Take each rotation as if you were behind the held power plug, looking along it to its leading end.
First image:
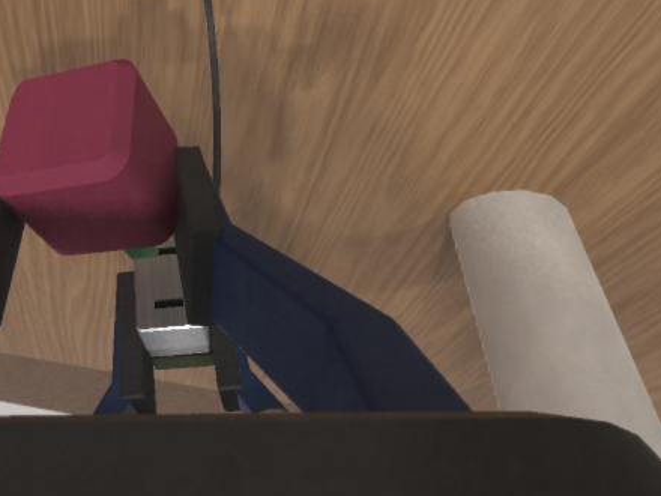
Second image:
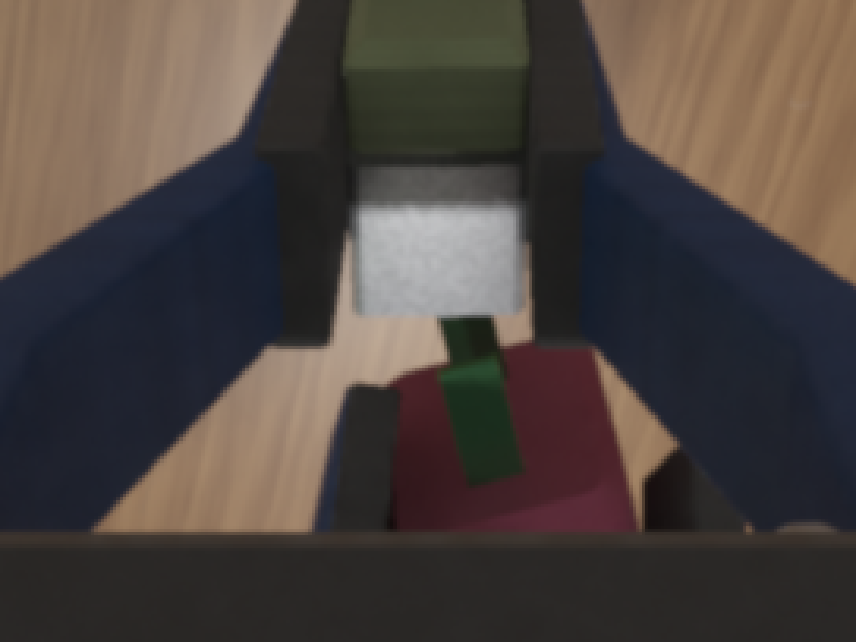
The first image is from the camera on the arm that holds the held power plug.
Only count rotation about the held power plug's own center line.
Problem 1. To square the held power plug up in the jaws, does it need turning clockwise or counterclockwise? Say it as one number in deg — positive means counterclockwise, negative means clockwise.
5.6

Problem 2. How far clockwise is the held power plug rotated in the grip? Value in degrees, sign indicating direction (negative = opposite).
5.6
